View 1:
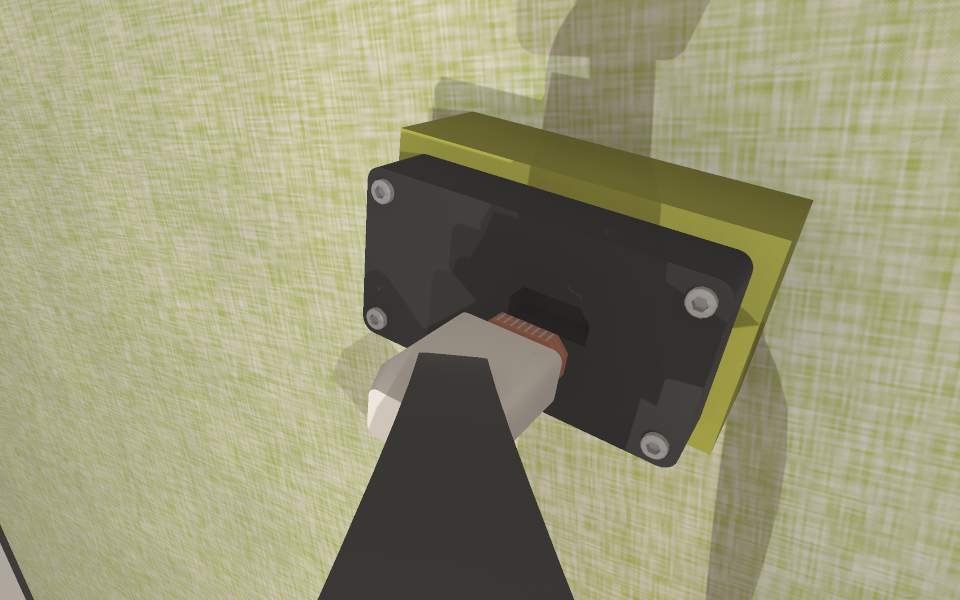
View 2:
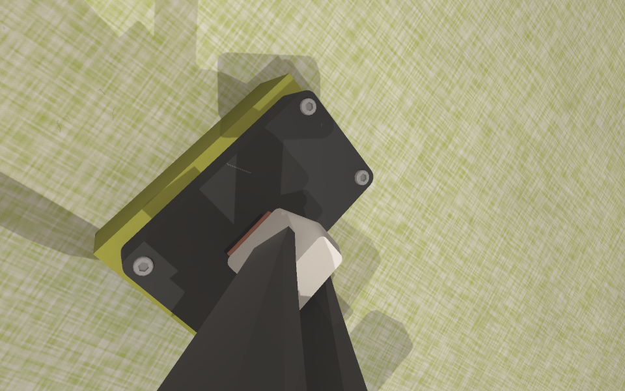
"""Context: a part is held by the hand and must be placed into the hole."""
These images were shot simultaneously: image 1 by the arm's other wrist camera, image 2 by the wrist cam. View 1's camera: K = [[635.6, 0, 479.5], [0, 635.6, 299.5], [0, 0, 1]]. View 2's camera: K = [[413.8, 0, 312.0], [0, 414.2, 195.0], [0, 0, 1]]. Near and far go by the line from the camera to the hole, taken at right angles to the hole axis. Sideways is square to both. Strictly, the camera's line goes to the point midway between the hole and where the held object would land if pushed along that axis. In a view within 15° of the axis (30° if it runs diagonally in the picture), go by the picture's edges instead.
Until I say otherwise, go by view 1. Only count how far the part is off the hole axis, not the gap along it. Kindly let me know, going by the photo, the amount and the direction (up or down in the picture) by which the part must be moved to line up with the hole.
Up, 1.3 mm

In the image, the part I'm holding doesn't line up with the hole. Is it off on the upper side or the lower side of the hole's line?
lower

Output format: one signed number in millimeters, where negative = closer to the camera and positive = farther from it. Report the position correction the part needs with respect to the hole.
-2.1
